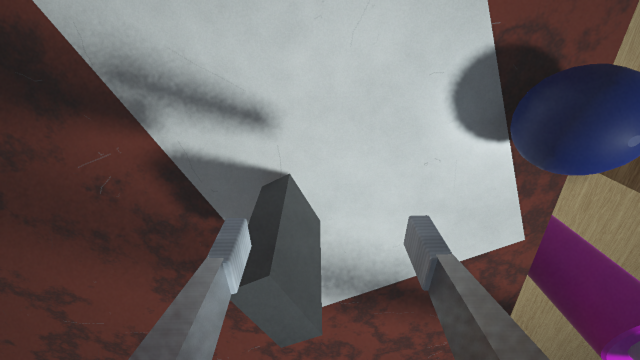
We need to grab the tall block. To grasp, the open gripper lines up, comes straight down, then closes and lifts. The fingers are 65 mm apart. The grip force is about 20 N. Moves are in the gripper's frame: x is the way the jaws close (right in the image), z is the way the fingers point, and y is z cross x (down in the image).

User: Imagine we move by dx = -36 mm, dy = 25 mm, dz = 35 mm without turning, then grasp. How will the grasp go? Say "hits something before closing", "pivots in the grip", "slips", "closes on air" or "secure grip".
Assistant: secure grip

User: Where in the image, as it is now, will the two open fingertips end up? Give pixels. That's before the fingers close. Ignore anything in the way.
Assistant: (208, 226) and (319, 225)

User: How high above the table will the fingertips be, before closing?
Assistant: 51 mm

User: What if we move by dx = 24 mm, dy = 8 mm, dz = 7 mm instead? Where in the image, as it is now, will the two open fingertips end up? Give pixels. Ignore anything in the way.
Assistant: (309, 236) and (451, 234)

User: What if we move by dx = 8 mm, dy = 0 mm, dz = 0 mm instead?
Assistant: (268, 232) and (424, 230)

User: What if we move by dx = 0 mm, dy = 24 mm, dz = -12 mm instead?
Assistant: (250, 296) and (405, 293)
